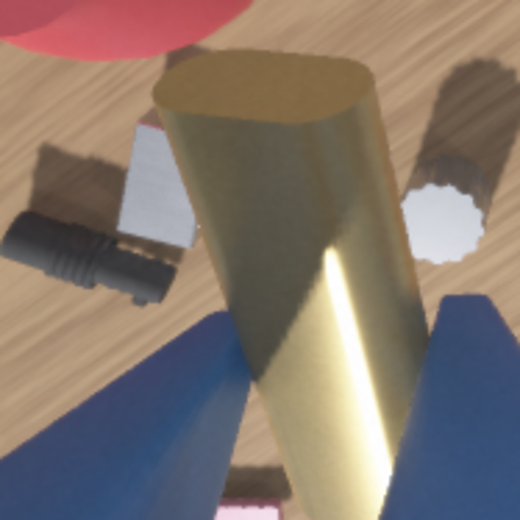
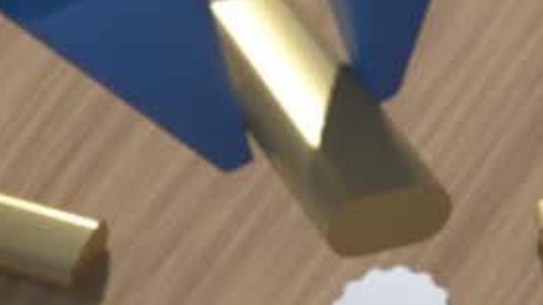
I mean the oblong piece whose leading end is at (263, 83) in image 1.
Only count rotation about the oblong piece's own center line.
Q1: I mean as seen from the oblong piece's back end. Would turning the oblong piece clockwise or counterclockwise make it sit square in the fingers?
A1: clockwise
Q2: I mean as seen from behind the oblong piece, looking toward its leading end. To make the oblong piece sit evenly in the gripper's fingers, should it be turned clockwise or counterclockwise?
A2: clockwise
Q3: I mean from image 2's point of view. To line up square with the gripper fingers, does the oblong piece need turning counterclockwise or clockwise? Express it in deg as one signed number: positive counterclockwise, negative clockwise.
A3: 15.6
